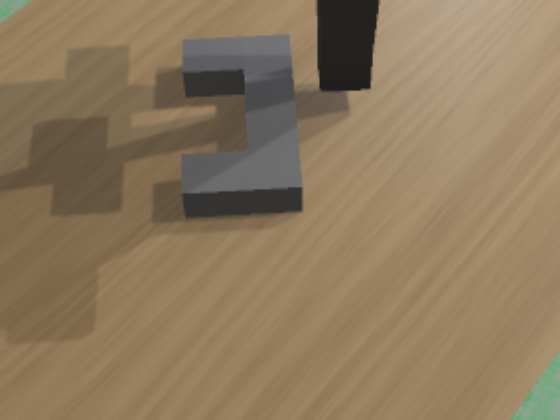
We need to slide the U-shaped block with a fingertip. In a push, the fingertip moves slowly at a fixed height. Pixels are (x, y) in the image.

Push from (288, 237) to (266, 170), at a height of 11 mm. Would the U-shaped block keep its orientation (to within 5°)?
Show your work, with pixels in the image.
In the image, it goes mostly up.
The center of mass is at (250, 120).
The push's line passes through the center of mass.
Pushing up, through the center of mass, slides it with almost no turn.
Answer: Yes
